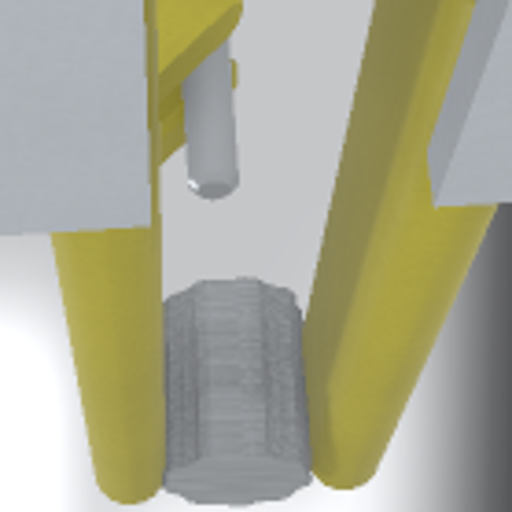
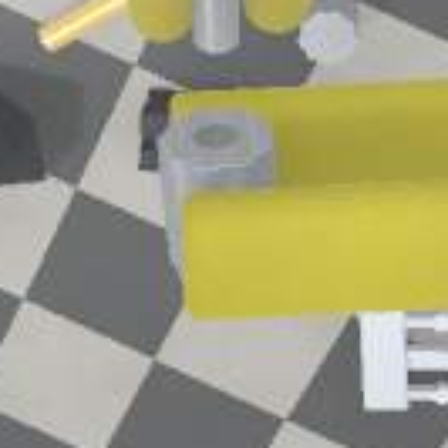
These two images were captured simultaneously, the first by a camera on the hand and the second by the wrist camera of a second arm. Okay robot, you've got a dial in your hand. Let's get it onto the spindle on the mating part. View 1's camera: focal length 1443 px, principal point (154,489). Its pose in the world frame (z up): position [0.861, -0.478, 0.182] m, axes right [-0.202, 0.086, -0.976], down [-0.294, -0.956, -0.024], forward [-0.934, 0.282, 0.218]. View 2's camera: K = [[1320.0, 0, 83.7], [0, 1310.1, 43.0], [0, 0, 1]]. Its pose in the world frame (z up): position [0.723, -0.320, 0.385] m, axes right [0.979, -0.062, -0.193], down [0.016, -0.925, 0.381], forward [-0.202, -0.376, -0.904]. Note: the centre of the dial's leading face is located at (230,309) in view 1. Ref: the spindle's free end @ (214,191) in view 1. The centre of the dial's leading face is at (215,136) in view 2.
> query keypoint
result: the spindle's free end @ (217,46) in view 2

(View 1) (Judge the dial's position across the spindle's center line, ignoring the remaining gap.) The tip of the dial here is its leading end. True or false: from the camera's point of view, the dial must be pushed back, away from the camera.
False
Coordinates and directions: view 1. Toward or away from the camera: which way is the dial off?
Away from the camera
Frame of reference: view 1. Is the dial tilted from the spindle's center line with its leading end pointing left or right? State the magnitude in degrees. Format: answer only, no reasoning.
1° right
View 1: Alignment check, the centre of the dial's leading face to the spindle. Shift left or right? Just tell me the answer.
Left
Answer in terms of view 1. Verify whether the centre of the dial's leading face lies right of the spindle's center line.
Yes
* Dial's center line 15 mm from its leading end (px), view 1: (234,425)
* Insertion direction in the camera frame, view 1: [-0.04, -0.95, 0.31]
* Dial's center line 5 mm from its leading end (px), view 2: (218,164)
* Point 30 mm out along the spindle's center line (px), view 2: (224,217)
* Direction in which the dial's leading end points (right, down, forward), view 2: [-0.12, -0.88, -0.47]
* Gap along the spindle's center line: 15.8 mm
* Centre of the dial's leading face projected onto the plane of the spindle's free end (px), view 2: (211,43)
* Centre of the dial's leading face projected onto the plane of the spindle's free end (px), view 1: (222,193)
